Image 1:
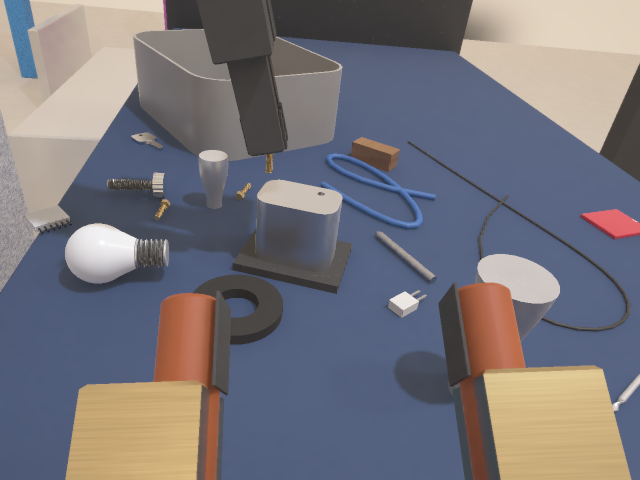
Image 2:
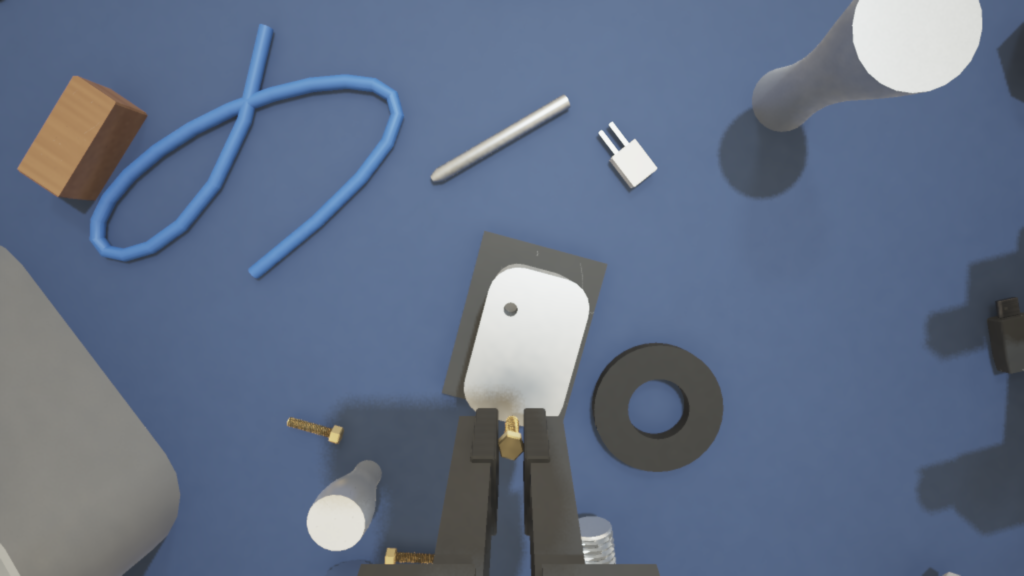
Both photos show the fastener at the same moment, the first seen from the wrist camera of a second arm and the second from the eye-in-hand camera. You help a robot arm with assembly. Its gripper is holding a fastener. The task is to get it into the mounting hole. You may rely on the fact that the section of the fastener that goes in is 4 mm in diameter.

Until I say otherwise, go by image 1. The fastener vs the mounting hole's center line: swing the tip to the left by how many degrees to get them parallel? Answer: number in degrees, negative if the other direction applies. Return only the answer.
-1

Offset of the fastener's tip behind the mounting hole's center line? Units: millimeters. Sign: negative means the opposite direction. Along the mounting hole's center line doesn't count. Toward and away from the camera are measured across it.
-1.4
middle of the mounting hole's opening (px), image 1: [321, 193]
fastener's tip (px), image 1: [268, 171]
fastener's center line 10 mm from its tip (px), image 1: [269, 156]
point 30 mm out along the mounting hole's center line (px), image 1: [326, 147]
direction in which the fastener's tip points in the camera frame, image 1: [-0.12, 0.83, 0.55]
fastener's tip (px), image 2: [512, 421]
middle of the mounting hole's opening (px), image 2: [510, 309]
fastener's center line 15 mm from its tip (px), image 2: [511, 438]
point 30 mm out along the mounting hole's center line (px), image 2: [509, 322]
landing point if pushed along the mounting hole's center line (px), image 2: [512, 409]
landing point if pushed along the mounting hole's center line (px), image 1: [267, 190]
